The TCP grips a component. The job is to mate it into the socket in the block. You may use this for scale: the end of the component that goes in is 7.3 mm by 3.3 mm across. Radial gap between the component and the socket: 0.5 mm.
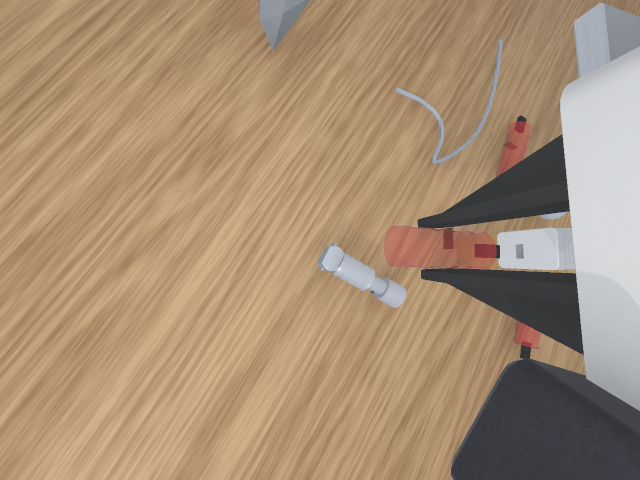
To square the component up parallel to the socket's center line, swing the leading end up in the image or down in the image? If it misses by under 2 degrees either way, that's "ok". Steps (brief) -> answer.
Leading end at (497, 251)
50 mm back along its center line: (421, 247)
If it were straight, that would be at (421, 252)
The difference has a component of 4.7 px up in the image
At about 2.01 px/mm, that's 4.7 / 2.01 = 2.3 mm
Its tail end leans asin(2.3 / 50) = 3° that way, so its leading end points down in the image
Answer: Up

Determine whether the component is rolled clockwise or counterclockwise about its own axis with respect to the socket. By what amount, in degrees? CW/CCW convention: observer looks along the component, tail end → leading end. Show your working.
Across its leading end, its midline runs from (497, 245) to (497, 258)
Matched to the socket, that would run from (497, 245) to (497, 258)
So it's rolled about 0°
Answer: 0 degrees

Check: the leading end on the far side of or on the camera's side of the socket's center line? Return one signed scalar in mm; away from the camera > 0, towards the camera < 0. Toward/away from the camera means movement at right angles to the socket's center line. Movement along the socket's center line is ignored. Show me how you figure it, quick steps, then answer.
Leading end at (497, 251), socket at (519, 251)
Gap along the axis ≈ 21.1 mm
Pushed straight in, it lands at (524, 251)
Its miss has a component of 5.1 px towards the camera
Scale that way ≈ 1.78 px/mm
Offset = 5.1 / 1.78 = 2.9 mm
Answer: -2.9
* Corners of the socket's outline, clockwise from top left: (515, 244), (522, 244), (523, 258), (516, 258)
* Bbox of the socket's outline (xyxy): [515, 244, 523, 258]
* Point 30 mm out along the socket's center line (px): (480, 251)
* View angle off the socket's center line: 35 degrees
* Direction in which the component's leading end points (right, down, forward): [0.95, 0.05, 0.29]
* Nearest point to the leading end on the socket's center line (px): (492, 251)
